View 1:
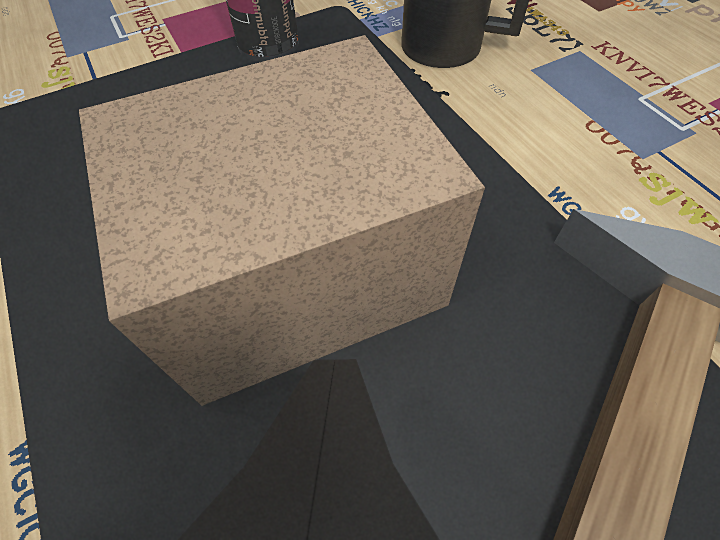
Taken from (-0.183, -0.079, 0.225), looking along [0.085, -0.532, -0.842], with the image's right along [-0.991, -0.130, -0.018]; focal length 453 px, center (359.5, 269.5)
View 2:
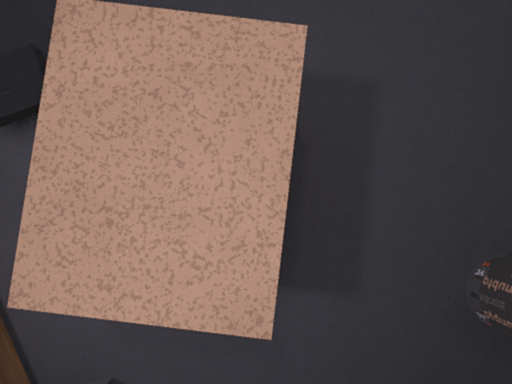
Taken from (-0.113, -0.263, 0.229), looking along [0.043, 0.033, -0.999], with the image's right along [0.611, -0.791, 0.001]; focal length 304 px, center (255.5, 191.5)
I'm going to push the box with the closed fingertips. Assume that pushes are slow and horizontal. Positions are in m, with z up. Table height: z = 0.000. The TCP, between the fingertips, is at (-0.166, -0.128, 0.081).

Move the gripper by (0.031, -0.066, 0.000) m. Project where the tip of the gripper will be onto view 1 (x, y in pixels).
(286, 215)

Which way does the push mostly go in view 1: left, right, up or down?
up

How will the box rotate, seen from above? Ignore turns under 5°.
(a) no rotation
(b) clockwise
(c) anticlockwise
a
